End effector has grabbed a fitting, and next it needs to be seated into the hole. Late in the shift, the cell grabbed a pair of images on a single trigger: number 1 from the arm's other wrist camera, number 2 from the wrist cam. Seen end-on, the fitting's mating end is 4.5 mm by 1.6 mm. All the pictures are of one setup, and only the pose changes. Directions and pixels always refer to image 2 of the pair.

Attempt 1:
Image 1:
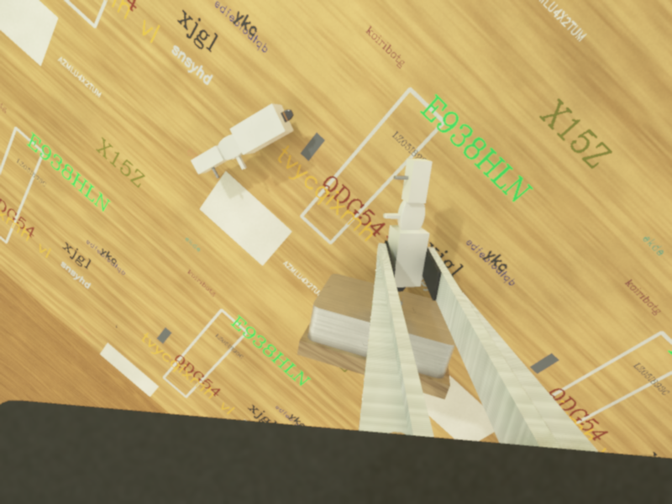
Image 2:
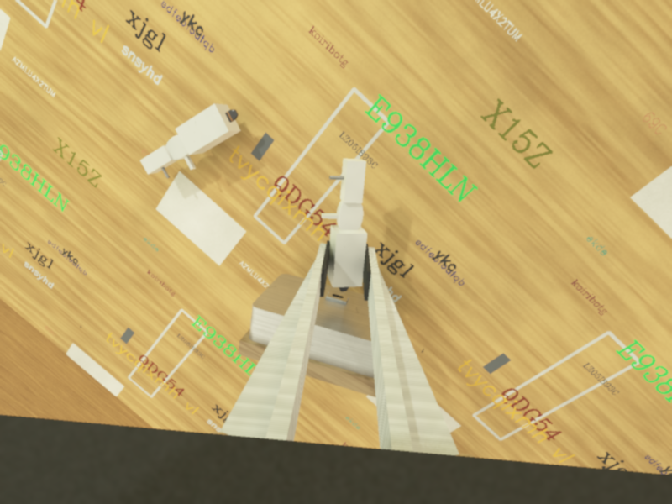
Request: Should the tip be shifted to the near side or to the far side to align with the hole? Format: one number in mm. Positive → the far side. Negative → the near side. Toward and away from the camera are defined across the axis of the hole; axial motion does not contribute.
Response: 2.9
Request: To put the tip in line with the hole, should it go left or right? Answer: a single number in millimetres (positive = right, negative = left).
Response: -2.0
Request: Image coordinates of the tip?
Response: (343, 291)
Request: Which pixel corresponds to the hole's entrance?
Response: (337, 296)
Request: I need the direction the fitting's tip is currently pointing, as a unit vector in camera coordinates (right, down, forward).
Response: [-0.07, 0.93, 0.37]

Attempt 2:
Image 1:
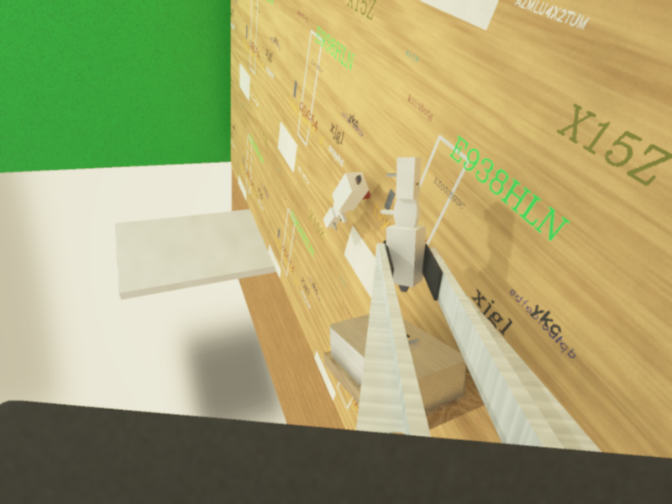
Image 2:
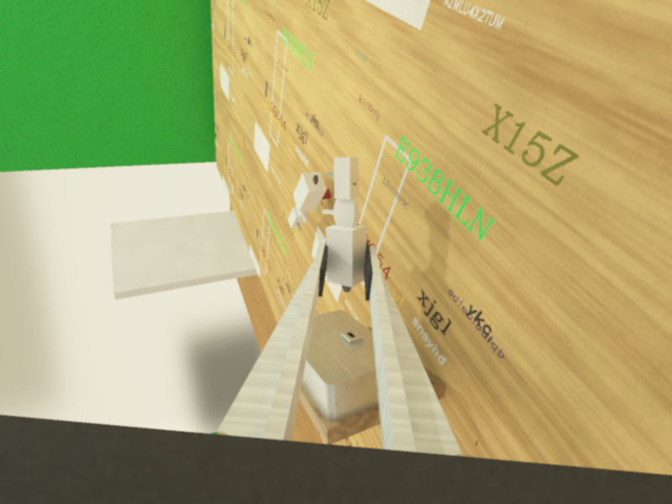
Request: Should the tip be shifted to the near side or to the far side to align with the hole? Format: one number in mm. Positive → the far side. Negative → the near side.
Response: 2.1
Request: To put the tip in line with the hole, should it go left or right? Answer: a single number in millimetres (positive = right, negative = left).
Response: 1.4
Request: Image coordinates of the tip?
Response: (346, 291)
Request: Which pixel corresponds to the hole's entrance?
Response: (351, 334)
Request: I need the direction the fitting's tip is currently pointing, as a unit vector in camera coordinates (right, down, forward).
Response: [0.01, 0.97, 0.25]

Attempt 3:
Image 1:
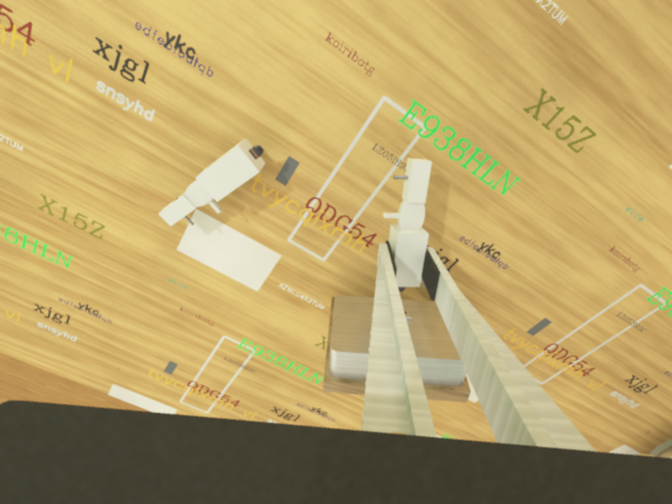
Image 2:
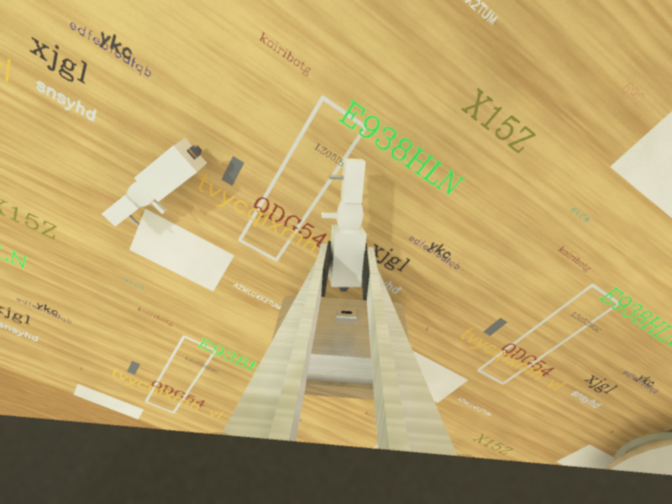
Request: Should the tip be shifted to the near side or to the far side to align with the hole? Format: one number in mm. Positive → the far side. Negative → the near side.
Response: 0.8
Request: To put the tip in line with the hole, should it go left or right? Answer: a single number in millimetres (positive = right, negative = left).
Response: 2.1
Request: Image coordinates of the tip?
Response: (343, 291)
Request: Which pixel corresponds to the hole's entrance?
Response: (346, 312)
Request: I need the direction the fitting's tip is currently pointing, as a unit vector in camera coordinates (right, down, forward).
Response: [-0.07, 0.93, 0.37]

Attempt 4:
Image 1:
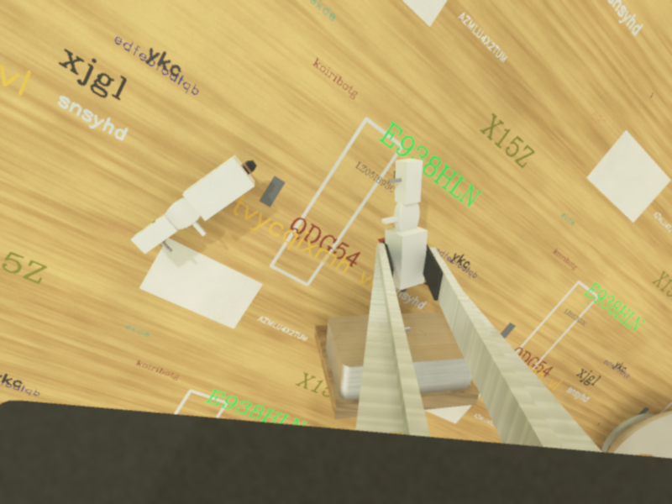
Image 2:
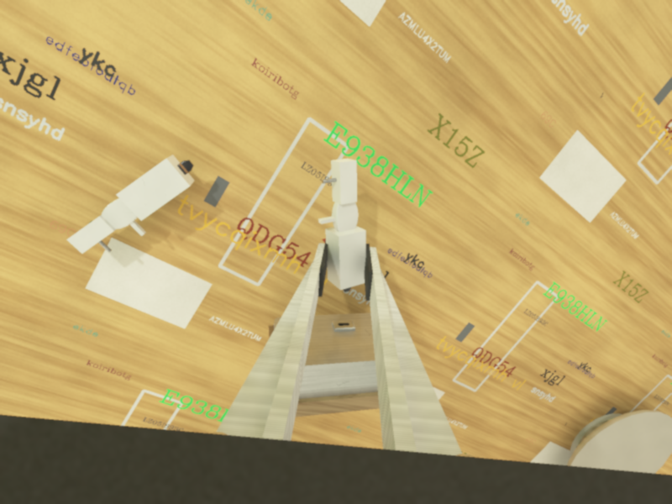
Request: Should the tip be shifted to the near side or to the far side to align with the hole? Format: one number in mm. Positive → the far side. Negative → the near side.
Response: 0.1
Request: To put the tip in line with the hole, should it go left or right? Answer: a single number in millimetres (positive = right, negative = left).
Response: -0.1
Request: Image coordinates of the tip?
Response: (346, 291)
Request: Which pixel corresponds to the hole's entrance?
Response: (343, 324)
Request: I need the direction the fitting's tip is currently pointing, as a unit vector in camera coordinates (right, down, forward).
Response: [0.04, 0.92, 0.38]
